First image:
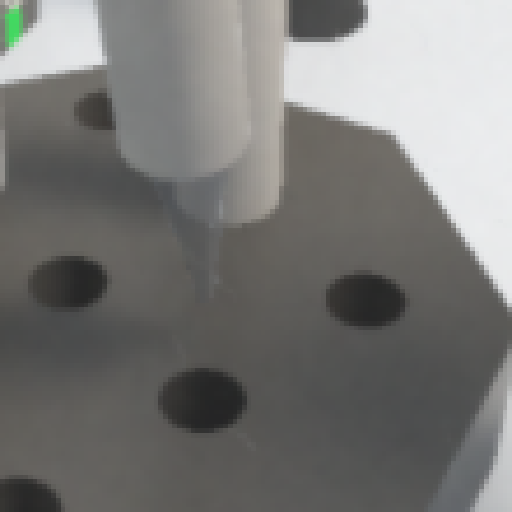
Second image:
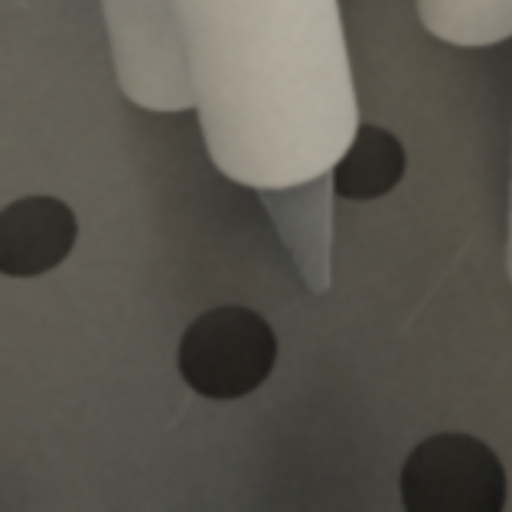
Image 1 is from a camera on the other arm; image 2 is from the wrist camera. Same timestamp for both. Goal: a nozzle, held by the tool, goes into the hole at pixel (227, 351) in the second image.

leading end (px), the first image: (205, 295)
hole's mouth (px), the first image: (202, 399)
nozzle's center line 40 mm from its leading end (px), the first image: (175, 67)
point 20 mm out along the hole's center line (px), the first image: (202, 291)
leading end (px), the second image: (319, 286)
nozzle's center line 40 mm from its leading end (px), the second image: (265, 55)
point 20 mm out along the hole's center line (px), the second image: (212, 258)
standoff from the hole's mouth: 8.3 mm
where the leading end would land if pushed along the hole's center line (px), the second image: (322, 323)
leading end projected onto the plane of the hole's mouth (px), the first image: (206, 338)
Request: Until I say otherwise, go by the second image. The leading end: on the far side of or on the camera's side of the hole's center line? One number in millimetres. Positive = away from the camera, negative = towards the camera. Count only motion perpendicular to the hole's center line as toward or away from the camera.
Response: 1.5
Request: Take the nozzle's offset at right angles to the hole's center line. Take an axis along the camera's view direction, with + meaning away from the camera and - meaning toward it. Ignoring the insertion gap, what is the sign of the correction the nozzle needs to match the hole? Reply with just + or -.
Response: -
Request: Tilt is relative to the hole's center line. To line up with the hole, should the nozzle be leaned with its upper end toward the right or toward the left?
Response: Its upper end should be leaned toward the right.
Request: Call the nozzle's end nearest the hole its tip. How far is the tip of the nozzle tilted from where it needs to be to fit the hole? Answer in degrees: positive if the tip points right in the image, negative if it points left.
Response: +5°
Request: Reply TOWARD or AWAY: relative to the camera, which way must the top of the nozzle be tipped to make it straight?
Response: TOWARD
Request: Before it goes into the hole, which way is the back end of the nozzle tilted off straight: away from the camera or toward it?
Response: The back end is tilted 4° away from the camera.
